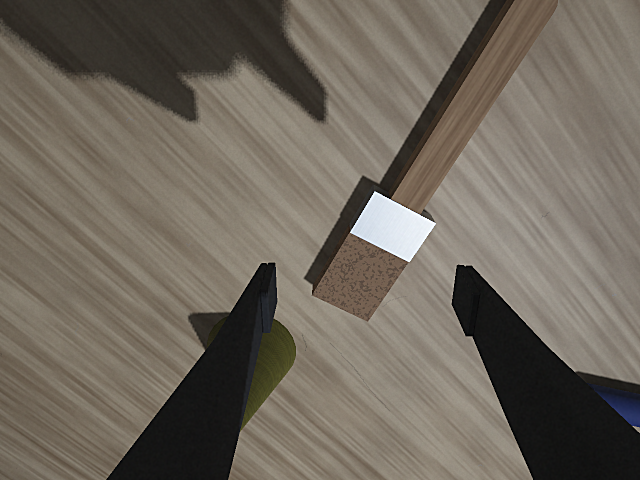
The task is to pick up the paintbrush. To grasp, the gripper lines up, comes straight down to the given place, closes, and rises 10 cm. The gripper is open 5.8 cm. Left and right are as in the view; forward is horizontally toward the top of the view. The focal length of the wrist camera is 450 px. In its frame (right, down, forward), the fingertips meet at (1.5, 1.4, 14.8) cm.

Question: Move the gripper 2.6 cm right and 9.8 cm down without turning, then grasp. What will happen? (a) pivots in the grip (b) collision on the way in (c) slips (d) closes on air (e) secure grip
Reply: e

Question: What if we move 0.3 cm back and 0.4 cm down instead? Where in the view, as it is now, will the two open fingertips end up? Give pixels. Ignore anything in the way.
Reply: (278, 285) and (449, 287)

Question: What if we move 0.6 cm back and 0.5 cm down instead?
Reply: (279, 289) and (447, 291)
